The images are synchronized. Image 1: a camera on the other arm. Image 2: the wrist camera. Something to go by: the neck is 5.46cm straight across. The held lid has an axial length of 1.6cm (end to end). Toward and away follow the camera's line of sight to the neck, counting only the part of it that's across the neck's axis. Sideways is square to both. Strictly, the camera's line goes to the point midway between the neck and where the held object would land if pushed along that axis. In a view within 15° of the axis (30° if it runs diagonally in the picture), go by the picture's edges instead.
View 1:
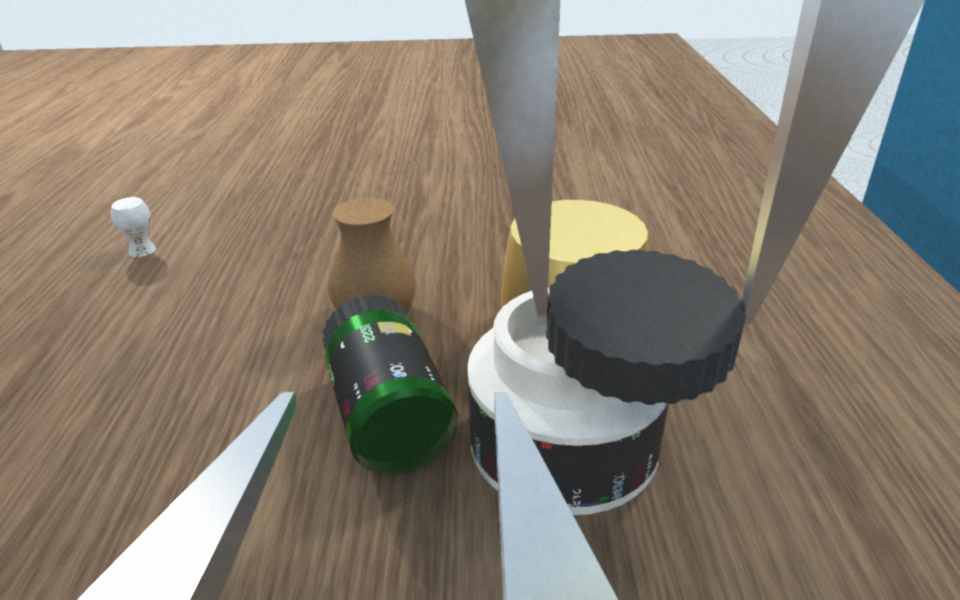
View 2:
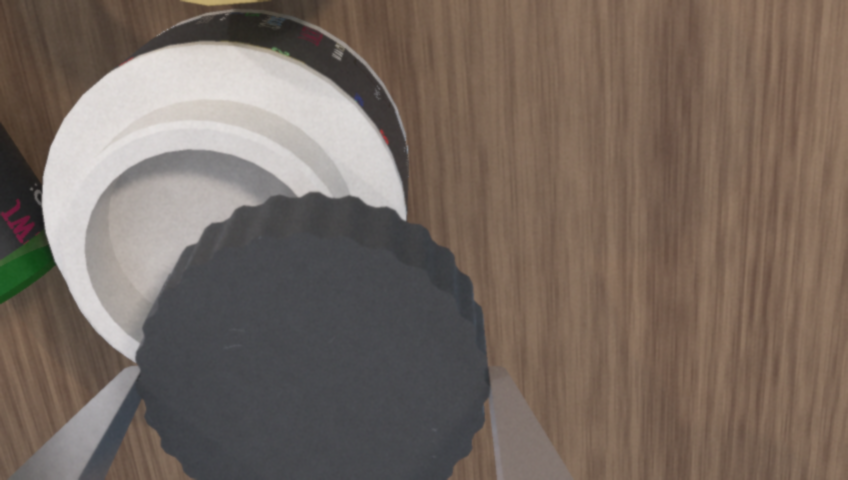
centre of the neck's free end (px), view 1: [570, 325]
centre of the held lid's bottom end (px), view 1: [639, 339]
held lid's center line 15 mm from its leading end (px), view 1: [643, 302]
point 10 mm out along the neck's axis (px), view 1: [572, 302]
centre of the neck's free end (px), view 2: [206, 263]
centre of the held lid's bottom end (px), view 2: [322, 340]
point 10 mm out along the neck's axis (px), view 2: [193, 288]
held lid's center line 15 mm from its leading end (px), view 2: [313, 388]
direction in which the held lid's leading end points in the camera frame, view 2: [0.01, -0.45, 0.89]
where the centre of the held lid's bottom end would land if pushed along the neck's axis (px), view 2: [325, 327]
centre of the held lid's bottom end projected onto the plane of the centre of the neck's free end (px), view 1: [637, 351]
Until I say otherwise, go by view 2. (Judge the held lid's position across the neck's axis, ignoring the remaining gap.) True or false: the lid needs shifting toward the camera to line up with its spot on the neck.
True
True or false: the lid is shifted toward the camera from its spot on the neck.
False
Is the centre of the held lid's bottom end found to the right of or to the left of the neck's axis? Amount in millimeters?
right, 24.8 mm
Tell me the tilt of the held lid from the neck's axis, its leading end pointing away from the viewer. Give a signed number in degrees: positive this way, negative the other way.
-3
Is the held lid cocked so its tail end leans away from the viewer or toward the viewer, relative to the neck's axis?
away
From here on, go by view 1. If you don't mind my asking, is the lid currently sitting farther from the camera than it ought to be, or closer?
closer
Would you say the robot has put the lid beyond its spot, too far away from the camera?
No
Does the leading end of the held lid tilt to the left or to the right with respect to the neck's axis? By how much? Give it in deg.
0°
